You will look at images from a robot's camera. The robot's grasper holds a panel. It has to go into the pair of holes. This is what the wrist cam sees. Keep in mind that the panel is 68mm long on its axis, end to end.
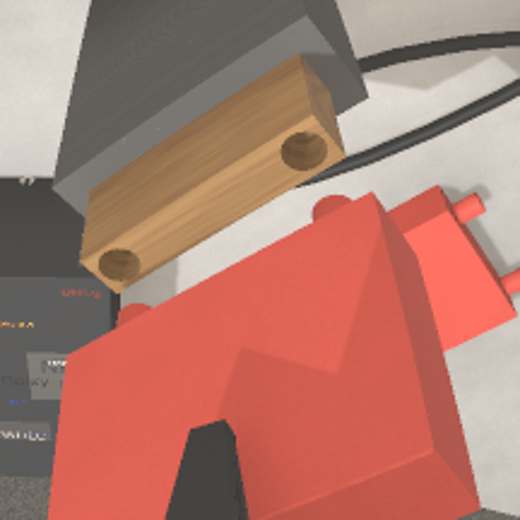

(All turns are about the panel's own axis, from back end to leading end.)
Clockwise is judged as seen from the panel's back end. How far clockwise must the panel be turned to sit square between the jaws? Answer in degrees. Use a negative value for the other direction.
11.2
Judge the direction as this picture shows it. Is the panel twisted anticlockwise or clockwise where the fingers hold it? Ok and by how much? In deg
Anticlockwise, 11.2°
